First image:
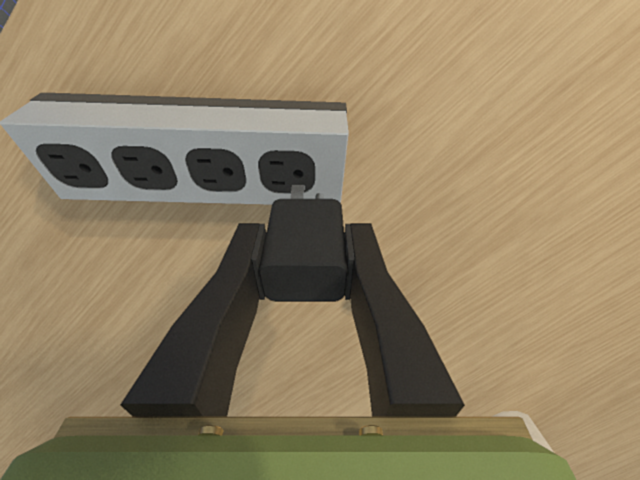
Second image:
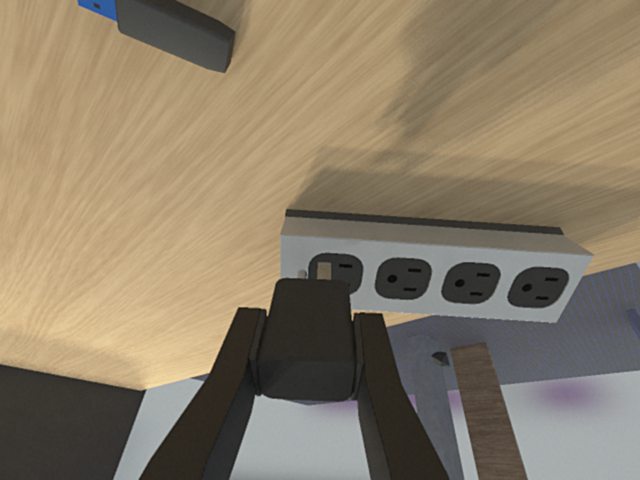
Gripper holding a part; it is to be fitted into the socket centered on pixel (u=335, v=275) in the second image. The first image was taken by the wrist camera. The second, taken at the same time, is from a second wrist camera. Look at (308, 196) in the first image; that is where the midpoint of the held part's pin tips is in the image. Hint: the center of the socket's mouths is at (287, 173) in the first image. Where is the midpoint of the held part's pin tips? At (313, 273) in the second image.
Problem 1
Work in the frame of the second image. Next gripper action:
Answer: Tilt the part's tail end 4.8° towards the camera, pivoting on its tip. Shift the part 11.3 mm right and 7.6 mm away from the camera. Then push it straight in.
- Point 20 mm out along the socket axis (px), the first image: (284, 198)
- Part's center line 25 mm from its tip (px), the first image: (306, 226)
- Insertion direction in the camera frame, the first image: [0.00, -0.75, 0.67]
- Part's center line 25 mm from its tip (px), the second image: (311, 308)
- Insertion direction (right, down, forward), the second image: [0.02, -0.46, 0.89]
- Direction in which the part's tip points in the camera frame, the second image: [0.03, -0.53, 0.85]
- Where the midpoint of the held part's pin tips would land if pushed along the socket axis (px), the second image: (314, 263)
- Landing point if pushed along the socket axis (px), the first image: (309, 184)
